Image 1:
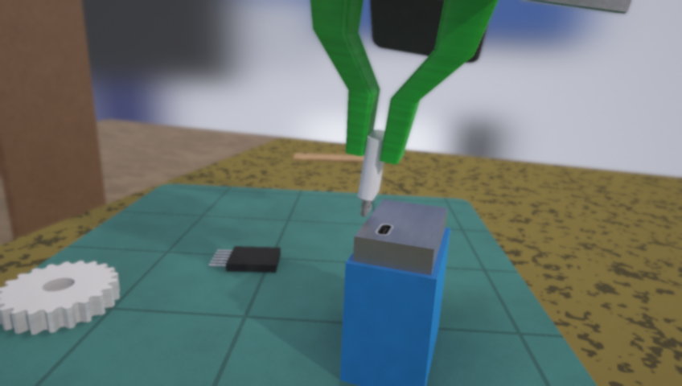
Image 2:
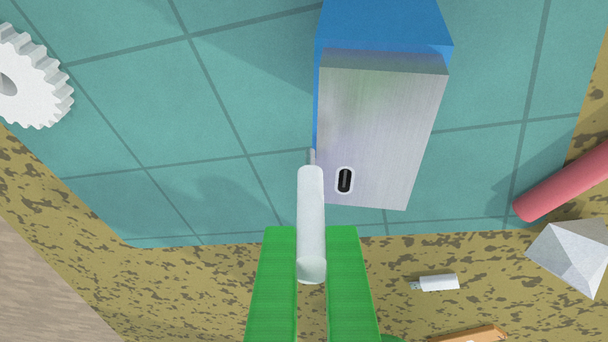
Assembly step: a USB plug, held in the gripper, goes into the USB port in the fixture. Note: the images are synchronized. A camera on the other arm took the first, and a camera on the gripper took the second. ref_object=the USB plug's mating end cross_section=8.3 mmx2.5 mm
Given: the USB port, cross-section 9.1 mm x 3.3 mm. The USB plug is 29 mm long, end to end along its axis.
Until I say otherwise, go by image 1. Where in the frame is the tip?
(365, 212)
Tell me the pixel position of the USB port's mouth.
(384, 229)
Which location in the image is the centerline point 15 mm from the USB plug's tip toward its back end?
(372, 173)
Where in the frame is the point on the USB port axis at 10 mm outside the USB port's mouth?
(386, 201)
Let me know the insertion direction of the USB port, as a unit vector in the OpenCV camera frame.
[-0.04, 0.95, 0.30]
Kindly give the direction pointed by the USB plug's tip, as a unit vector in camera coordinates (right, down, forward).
[-0.13, 0.90, 0.41]
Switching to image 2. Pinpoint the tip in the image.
(310, 159)
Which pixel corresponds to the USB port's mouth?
(344, 180)
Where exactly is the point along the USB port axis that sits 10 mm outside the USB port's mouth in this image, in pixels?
(342, 210)
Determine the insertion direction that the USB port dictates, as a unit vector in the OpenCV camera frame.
[0.12, -0.70, 0.70]
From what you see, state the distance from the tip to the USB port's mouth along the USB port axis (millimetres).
2
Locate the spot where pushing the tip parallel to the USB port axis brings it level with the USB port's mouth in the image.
(311, 153)
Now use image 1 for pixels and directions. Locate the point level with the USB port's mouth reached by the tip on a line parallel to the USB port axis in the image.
(365, 217)
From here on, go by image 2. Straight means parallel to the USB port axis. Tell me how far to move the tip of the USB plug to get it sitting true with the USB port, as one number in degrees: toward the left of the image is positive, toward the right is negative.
-7°
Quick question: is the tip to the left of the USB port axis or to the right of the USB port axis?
left
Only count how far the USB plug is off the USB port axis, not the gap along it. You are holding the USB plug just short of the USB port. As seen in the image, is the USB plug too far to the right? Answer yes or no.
No
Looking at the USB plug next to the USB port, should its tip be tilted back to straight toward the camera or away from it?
Its tip should be tilted back away from the camera.
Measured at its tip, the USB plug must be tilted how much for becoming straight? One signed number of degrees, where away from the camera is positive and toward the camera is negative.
+5°
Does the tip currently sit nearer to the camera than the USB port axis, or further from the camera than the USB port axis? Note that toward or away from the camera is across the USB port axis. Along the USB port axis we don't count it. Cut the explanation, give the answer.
nearer
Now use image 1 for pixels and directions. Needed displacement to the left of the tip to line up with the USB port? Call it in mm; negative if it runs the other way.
-7
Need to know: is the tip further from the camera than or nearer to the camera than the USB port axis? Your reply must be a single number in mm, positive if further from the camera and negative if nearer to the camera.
10
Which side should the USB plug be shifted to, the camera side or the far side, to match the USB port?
The camera side, 10 mm.
